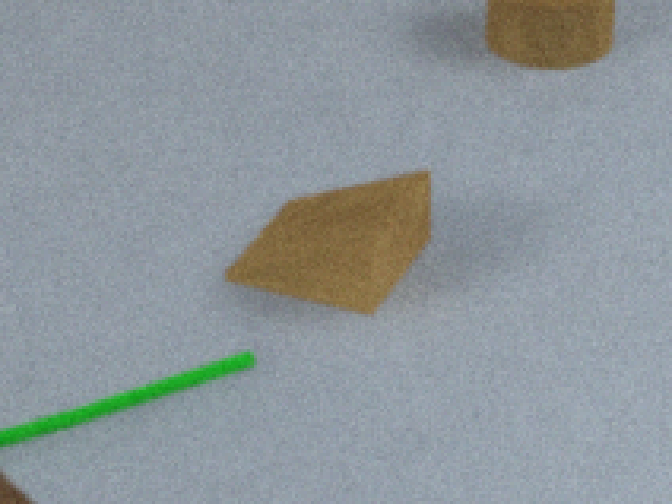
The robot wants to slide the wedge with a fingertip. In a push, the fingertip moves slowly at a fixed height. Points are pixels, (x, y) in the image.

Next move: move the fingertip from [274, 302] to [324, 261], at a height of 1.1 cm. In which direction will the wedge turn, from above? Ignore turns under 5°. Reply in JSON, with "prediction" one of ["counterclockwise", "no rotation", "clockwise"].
{"prediction": "no rotation"}
